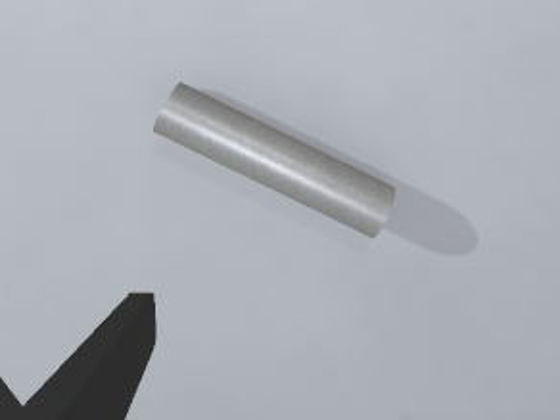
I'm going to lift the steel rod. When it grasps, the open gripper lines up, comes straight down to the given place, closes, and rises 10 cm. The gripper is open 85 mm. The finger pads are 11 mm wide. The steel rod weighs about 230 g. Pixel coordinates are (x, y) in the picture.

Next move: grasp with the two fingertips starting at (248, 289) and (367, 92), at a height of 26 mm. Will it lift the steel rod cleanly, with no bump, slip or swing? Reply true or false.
false
